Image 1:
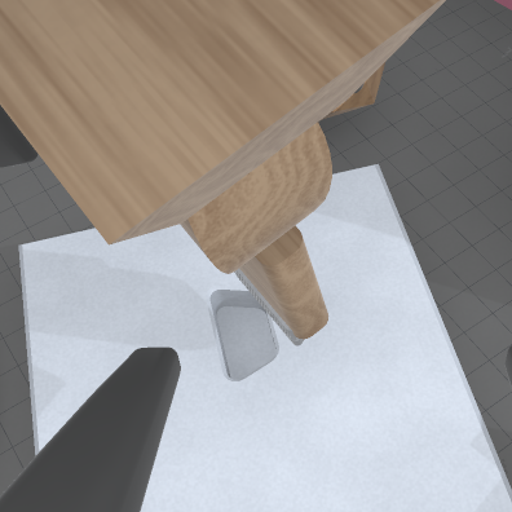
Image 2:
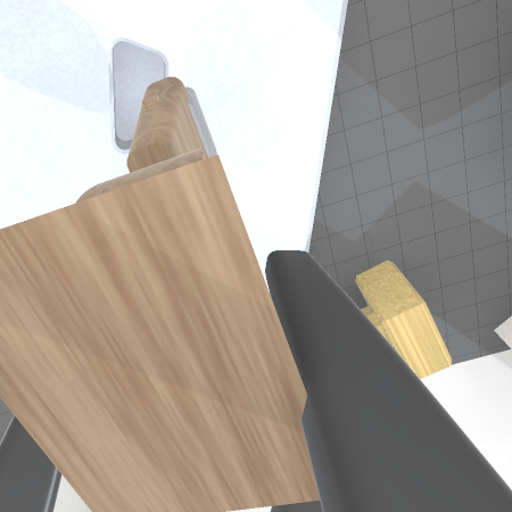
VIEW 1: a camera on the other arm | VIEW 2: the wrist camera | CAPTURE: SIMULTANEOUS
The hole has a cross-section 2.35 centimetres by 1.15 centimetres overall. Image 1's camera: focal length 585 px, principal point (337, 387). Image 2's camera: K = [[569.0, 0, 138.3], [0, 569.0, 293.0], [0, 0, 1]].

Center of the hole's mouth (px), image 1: (243, 327)
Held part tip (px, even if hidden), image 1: (284, 301)
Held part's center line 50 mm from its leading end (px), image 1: (211, 137)
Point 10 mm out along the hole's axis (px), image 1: (235, 303)
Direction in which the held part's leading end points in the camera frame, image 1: [0.09, 0.25, 0.96]
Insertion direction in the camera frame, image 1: [0.01, 0.40, 0.92]
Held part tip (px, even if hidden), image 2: (186, 124)
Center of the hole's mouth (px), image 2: (139, 98)
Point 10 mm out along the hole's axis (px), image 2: (139, 109)
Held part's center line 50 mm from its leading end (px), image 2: (165, 261)
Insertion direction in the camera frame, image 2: [0.01, -0.51, 0.86]
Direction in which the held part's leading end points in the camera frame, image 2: [0.12, -0.61, 0.78]
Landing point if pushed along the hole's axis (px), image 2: (183, 112)
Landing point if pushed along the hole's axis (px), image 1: (289, 328)
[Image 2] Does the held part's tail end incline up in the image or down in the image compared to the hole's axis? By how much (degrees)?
Down, 7 degrees
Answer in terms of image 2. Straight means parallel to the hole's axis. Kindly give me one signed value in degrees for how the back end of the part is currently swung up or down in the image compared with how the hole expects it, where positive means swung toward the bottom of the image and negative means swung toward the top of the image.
+7°
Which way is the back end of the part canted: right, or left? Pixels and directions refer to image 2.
It's canted left.
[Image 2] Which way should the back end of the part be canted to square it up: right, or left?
It should be canted right.
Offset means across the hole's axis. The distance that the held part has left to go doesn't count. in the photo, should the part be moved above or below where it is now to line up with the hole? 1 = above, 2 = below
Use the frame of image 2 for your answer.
1
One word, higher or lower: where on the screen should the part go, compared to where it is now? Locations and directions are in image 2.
higher
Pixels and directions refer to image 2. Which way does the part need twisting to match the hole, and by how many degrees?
Clockwise, 22°
